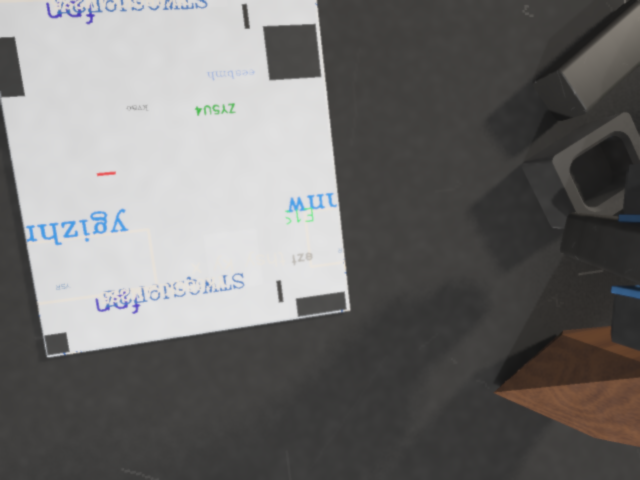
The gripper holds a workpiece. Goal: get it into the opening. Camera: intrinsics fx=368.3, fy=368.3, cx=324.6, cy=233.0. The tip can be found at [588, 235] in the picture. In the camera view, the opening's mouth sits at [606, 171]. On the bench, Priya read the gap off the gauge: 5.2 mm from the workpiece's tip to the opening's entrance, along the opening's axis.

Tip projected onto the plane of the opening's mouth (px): [573, 233]
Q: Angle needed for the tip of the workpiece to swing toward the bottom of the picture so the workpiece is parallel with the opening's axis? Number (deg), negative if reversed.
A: 8
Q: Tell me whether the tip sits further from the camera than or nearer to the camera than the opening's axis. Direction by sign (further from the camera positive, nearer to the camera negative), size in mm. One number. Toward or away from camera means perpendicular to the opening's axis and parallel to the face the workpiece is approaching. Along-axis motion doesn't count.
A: -10.4
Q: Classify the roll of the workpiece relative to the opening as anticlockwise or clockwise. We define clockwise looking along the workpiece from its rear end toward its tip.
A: Clockwise
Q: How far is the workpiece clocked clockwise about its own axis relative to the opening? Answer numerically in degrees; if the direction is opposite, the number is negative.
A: 35
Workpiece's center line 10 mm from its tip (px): [619, 243]
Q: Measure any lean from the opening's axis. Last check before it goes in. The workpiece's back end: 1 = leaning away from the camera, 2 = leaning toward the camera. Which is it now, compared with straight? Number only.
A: 2
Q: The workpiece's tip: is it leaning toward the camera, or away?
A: away
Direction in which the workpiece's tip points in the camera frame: [-0.07, -0.21, 0.98]
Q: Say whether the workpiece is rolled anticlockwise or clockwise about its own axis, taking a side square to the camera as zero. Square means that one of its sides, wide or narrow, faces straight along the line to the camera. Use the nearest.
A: Anticlockwise
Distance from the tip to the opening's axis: 20.7 mm
